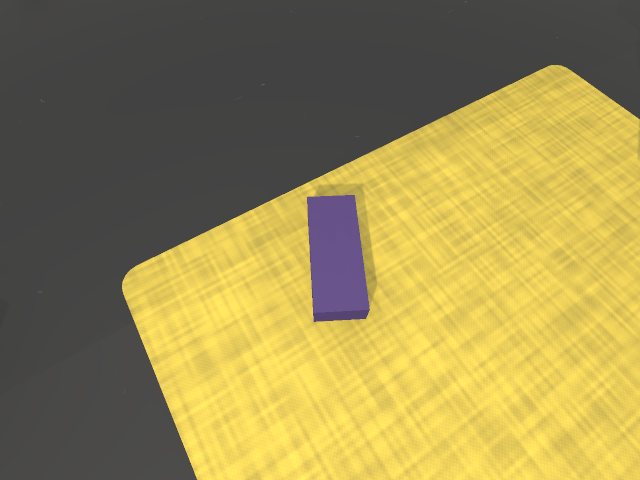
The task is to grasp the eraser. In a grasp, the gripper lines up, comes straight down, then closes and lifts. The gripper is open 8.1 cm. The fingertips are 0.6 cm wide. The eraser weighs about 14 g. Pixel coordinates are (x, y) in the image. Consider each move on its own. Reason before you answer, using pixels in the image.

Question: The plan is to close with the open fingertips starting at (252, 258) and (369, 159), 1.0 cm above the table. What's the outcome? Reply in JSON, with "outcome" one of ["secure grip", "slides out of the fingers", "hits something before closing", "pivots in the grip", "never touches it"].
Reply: Way in: clear.
The fingers overlap it by 0.3 cm from their tips.
They meet a corner or a slope.
That's too steep for friction to hold.
Answer: {"outcome": "slides out of the fingers"}

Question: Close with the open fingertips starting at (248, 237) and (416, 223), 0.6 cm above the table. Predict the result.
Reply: Way in: clear.
The fingers overlap it by 0.6 cm from their tips.
Width at the pads: 2.3 cm
Once gripped, the pads press on it head-on.
Weight: about 14 g
Center of mass: (335, 255), 1.3 cm horizontally from the middle of where it's gripped
The pads can hold that.
Answer: It's held firmly, and lifts cleanly.

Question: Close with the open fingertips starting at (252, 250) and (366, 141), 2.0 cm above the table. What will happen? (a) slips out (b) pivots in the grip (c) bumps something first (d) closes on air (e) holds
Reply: Way in: clear.
Between the pads: nothing. They close 0.7 cm short of it.
Answer: d
